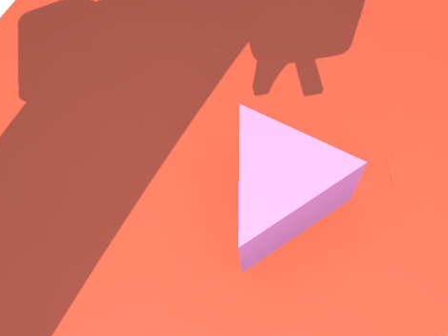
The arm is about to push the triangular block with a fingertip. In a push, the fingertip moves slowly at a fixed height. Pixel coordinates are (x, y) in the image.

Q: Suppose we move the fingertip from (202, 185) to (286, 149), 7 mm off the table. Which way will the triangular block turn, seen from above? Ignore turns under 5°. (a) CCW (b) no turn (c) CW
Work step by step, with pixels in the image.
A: In the image, it goes mostly right.
The center of mass is at (280, 188). Projected to the push's height, it's at (279, 199).
The push's line passes above the center of mass.
Pushing right, above the center of mass, turns it clockwise.
Answer: c
